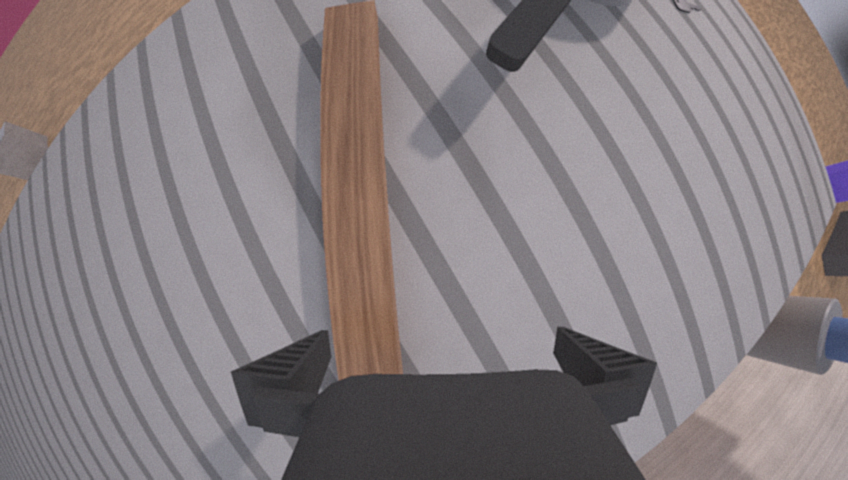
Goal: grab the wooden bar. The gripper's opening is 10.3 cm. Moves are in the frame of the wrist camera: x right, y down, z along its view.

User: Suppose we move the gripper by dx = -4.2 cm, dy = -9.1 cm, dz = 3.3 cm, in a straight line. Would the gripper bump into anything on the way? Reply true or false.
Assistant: false

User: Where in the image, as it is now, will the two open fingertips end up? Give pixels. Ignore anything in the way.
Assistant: (275, 163) and (458, 157)

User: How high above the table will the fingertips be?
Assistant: 1.9 cm

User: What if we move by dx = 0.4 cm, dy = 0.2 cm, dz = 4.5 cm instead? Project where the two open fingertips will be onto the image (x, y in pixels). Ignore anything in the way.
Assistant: (357, 323) and (533, 321)

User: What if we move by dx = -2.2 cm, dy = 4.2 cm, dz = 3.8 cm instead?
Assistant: (315, 389) and (489, 391)
